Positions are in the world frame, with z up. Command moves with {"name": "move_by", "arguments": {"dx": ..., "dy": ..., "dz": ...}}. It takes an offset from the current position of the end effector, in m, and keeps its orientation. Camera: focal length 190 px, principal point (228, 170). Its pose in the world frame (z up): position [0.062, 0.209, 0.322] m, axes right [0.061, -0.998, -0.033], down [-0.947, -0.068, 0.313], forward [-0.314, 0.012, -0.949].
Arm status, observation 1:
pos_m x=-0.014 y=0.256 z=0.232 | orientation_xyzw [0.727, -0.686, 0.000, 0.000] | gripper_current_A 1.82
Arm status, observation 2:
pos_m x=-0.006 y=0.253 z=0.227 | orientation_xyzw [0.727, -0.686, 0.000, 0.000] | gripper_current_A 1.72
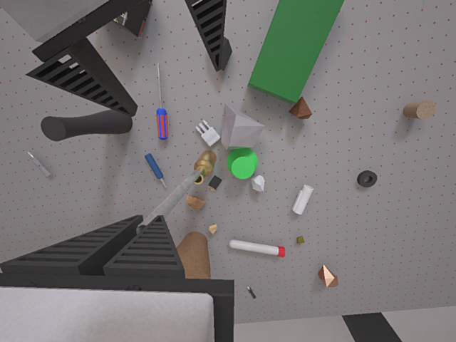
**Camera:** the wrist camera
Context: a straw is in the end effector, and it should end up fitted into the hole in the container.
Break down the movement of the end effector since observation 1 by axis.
x=0.008 y=-0.003 z=-0.005
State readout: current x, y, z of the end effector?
x=-0.006 y=0.253 z=0.227
